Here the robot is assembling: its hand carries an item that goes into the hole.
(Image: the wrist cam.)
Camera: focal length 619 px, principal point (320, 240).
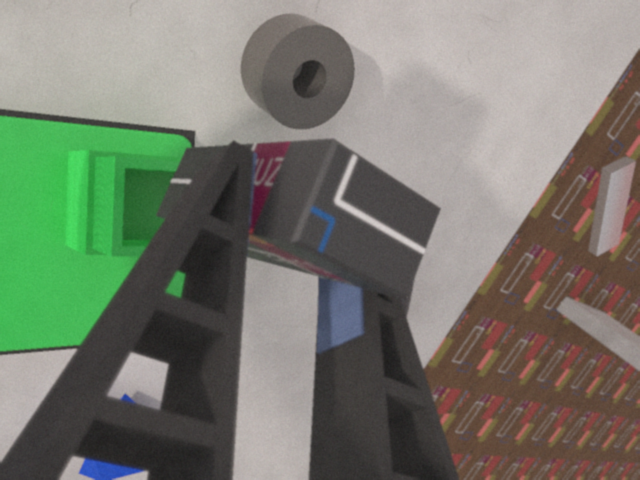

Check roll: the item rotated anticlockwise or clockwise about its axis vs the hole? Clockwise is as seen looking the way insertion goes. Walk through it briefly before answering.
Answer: Across its tip, its midline runs from (203, 234) to (229, 174)
Matched to the hole, that would run from (215, 237) to (218, 171)
So it's rolled about 22° clockwise
Answer: Clockwise

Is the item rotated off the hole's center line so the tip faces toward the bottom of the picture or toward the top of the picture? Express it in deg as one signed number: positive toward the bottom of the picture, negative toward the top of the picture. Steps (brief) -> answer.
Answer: Tip at (216, 204)
50 mm back along its center line: (327, 218)
If it were straight, that would be at (327, 218)
The difference has a component of 0.0 px toward the bottom of the picture
At about 5.32 px/mm, that's 0.0 / 5.32 = 0.0 mm
Its tail end leans asin(0.0 / 50) = 0° that way
Answer: 0

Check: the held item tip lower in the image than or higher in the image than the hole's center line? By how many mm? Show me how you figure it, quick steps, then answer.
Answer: Tip at (216, 204), hole at (176, 209)
Gap along the axis ≈ 27.3 mm
Pushed straight in, it lands at (177, 199)
Its miss has a component of 9.6 px toward the top of the picture
Scale that way ≈ 3.43 px/mm
Offset = 9.6 / 3.43 = 2.8 mm
Answer: Higher, 2.8 mm

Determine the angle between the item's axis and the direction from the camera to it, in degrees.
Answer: 24°

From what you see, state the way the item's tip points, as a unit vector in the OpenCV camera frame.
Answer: [-0.55, -0.10, 0.83]

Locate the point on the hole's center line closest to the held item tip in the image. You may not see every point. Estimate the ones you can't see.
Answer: (215, 215)
